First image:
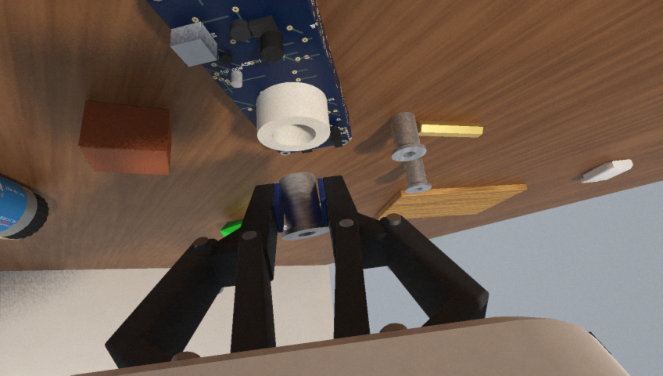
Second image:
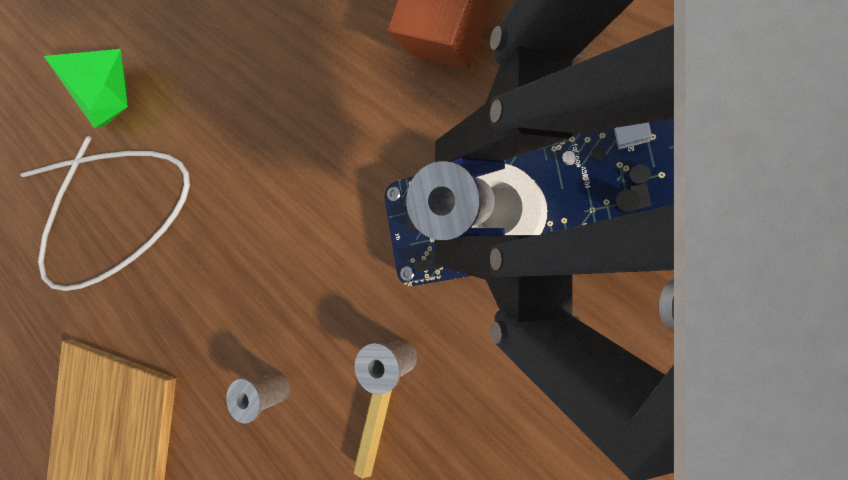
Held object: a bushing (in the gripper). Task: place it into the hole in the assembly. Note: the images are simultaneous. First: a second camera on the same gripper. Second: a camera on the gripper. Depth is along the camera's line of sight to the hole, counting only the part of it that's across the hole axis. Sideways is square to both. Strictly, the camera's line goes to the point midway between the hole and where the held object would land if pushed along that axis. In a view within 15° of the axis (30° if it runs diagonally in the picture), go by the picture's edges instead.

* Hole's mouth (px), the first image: (294, 135)
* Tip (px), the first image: (296, 178)
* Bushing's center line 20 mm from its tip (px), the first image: (305, 223)
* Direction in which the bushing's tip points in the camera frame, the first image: [-0.20, -0.94, 0.28]
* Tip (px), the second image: (470, 201)
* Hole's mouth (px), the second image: (494, 208)
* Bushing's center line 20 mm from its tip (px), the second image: (447, 201)
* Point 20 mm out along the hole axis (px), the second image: (479, 202)
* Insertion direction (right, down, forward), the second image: [0.39, 0.03, 0.92]
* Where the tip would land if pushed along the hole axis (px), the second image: (486, 207)
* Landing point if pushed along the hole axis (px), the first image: (293, 138)
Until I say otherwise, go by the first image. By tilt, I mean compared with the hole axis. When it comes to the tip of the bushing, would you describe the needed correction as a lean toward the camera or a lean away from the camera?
Away
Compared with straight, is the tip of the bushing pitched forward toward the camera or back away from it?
The tip is pitched forward toward the camera.
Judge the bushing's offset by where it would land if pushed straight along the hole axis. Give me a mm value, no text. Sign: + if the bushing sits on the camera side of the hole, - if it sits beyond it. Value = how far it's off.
-3
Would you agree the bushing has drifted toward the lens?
No
